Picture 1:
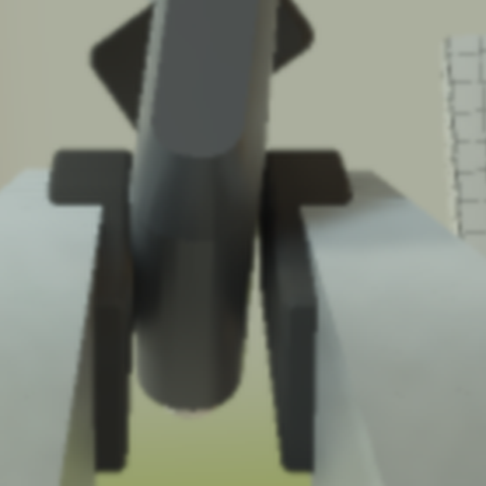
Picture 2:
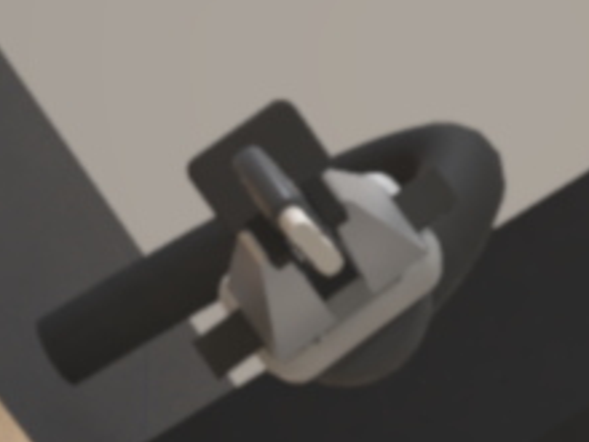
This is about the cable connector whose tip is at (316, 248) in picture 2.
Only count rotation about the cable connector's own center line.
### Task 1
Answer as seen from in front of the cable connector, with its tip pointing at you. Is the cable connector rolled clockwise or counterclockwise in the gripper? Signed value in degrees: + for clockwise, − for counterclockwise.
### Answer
-6

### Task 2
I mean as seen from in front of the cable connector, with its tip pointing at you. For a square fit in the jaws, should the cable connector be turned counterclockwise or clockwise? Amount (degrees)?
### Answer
6° clockwise
